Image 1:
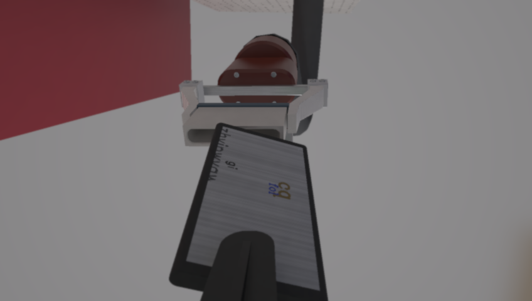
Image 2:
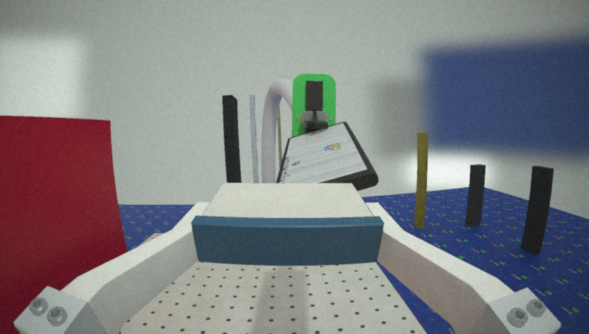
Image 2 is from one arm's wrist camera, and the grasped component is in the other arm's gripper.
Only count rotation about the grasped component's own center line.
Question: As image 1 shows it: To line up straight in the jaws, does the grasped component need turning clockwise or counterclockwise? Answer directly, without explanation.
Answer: Counterclockwise
